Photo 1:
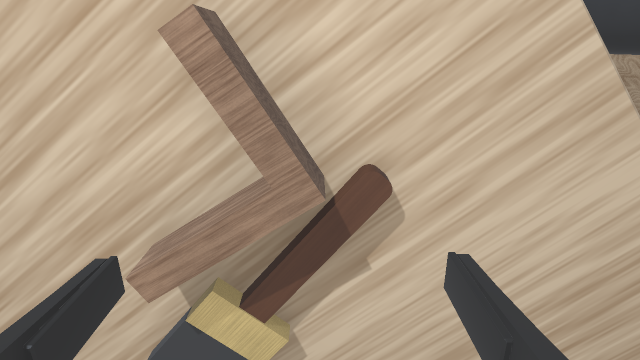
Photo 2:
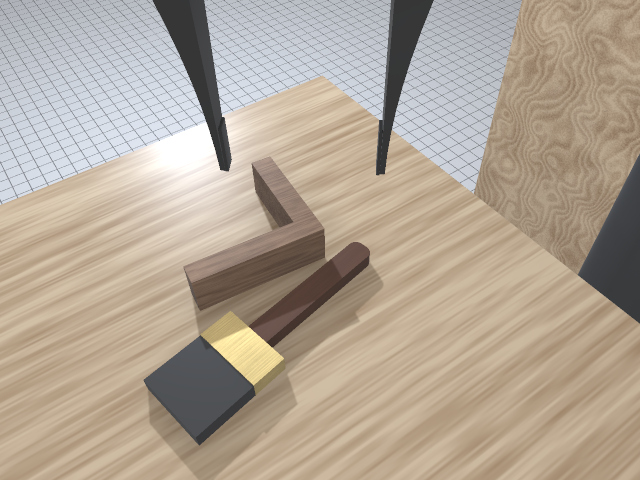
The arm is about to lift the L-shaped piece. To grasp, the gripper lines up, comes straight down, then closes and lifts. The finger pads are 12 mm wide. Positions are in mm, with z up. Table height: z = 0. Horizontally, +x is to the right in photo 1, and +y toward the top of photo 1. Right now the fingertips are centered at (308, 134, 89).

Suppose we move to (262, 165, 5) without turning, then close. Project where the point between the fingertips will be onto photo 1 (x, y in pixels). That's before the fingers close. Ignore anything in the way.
(201, 115)

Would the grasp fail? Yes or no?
No
